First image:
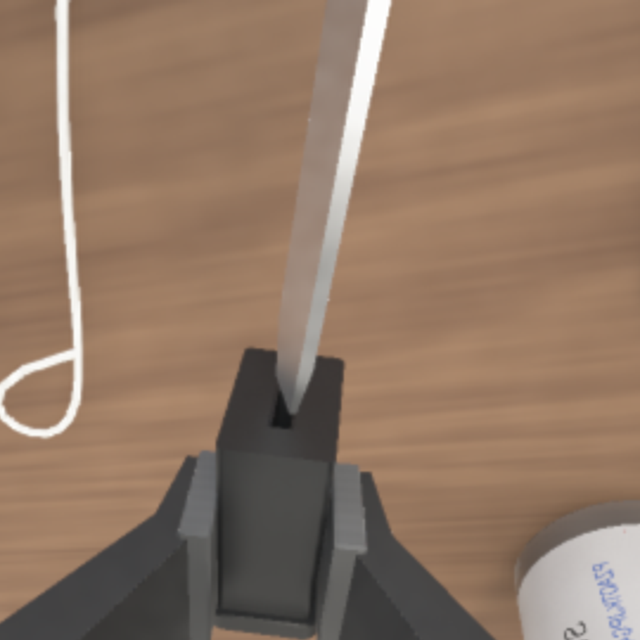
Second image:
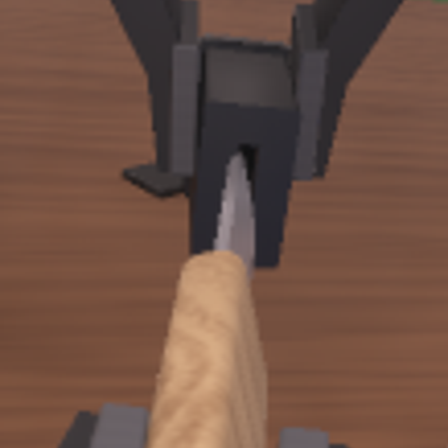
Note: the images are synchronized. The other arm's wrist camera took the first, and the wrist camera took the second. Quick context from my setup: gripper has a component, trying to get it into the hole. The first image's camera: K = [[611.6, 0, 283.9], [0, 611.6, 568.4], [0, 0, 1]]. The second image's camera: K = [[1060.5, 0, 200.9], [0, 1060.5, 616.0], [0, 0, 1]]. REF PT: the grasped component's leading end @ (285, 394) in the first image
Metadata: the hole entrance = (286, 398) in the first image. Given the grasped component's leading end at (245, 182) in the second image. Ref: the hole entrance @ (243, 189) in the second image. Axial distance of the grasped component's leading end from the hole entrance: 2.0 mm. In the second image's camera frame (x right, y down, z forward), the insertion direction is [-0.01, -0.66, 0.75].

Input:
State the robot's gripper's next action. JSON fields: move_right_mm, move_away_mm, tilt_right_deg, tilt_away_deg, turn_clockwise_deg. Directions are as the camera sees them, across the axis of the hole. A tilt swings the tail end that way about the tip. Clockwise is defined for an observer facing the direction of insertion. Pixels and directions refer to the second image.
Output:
{"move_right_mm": -0.5, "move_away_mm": 2.0, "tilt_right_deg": 5, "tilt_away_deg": 1, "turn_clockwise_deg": 18}
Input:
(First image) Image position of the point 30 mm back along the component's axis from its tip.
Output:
(328, 155)
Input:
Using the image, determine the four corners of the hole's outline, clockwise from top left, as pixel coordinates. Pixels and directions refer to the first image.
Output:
(282, 373), (299, 375), (290, 427), (270, 425)
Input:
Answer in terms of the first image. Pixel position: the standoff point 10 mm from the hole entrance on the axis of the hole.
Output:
(291, 335)
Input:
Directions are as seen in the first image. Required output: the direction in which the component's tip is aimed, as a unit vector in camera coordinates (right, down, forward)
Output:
[-0.15, 0.66, 0.74]
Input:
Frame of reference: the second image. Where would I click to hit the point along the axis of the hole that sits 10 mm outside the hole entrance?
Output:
(245, 211)
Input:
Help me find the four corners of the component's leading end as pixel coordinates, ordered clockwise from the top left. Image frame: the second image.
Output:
(237, 154), (242, 153), (252, 209), (247, 210)
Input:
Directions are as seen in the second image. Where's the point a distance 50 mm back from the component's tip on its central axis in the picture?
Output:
(229, 306)
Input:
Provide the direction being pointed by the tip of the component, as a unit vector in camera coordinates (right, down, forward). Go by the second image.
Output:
[0.08, -0.65, 0.75]
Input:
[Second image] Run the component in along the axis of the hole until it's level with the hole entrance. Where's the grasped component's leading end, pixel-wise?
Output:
(244, 178)
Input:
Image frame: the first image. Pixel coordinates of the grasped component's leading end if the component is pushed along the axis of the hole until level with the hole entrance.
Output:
(284, 406)
